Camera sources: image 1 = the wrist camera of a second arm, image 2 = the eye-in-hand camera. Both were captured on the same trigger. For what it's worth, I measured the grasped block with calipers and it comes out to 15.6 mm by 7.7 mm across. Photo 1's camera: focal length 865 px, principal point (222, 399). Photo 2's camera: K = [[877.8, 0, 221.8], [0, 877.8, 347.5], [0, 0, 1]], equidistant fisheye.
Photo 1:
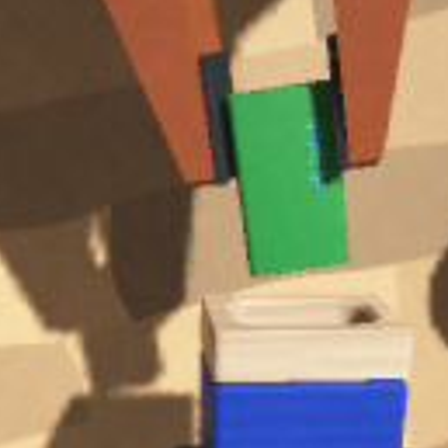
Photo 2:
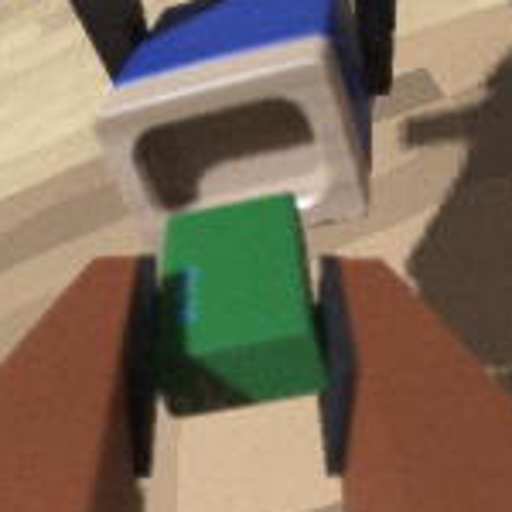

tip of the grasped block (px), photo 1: (298, 264)
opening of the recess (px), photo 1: (301, 310)
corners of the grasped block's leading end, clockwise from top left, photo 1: (248, 266), (343, 252), (351, 263), (250, 278)
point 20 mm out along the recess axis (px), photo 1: (309, 178)
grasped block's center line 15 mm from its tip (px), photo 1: (287, 168)
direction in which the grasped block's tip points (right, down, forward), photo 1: [0.14, 0.92, 0.37]
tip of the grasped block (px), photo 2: (235, 231)
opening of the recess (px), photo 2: (230, 166)
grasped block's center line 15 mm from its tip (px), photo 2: (237, 304)
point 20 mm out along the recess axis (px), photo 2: (201, 261)
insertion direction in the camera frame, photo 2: [0.16, -0.65, 0.75]
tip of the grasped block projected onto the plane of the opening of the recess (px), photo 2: (242, 204)
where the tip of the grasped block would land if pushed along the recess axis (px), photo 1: (296, 301)
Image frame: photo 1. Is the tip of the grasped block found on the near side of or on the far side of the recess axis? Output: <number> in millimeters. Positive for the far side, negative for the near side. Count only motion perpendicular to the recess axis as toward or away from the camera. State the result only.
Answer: +5.4
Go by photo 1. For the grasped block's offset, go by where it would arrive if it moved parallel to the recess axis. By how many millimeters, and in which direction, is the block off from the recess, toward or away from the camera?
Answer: 5.4 mm away from the camera
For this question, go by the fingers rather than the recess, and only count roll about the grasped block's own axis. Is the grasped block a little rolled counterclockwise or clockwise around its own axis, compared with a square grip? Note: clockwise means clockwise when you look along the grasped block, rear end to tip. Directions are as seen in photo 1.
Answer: counterclockwise
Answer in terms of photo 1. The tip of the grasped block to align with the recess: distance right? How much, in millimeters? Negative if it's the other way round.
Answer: +0.9
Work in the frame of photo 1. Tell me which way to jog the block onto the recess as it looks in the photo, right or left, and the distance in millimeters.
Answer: Right, 0.9 millimeters
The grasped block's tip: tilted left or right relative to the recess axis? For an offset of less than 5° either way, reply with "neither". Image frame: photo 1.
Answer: right
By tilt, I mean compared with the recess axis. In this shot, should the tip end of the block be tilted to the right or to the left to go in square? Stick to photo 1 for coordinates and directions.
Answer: It should be tilted to the left.
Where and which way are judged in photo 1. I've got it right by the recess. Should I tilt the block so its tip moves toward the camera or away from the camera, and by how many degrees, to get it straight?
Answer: Tip toward the camera, 2°
